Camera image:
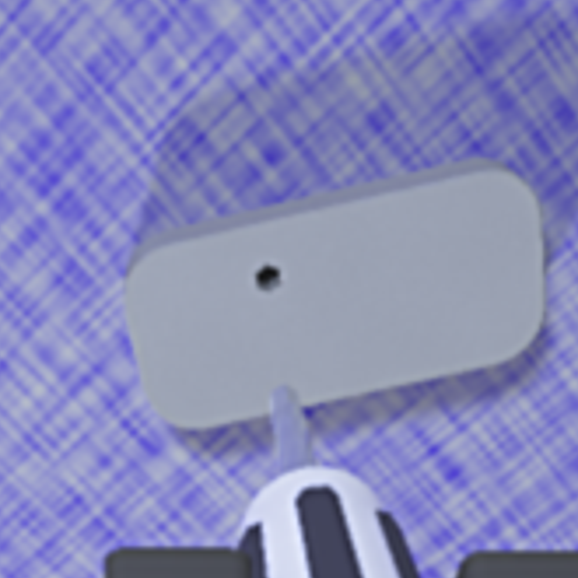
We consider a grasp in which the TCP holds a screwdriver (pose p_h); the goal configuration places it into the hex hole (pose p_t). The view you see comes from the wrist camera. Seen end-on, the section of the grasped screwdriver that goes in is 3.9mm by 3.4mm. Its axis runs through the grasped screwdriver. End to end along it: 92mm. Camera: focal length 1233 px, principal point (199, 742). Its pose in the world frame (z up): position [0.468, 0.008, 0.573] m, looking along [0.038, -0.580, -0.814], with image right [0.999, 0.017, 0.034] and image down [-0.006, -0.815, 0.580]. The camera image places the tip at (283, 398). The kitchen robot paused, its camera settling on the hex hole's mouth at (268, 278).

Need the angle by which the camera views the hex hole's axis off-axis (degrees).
16°
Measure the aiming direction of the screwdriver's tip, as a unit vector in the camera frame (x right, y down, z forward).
[0.00, -0.49, 0.87]
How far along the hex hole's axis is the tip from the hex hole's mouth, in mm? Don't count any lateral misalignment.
41.2 mm
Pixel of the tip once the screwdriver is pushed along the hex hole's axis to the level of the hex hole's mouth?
(259, 303)
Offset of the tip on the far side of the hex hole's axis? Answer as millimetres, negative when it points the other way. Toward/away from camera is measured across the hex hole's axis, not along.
3.2
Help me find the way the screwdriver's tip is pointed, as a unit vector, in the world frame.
[0.04, -0.10, -0.99]
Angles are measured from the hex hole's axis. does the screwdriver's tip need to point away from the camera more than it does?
no
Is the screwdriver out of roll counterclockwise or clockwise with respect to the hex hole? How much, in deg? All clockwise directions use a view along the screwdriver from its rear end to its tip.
Unclear from this view: probably between 31° clockwise and 1° counterclockwise. A closer look or another angle would help.
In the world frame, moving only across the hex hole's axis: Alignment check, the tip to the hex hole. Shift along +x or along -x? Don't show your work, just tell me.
+x
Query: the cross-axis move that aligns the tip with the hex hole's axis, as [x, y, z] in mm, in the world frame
[1.2, 3.7, 0.0]
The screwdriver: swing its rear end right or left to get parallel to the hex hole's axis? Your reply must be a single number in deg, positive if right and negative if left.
0
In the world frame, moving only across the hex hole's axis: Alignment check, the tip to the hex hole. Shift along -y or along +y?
+y
